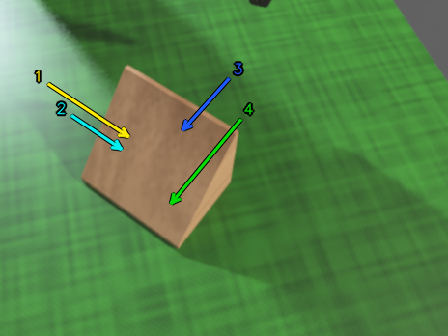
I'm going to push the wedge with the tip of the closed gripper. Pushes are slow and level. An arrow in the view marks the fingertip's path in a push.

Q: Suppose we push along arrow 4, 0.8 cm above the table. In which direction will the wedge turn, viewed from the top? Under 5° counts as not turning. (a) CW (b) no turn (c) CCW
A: a
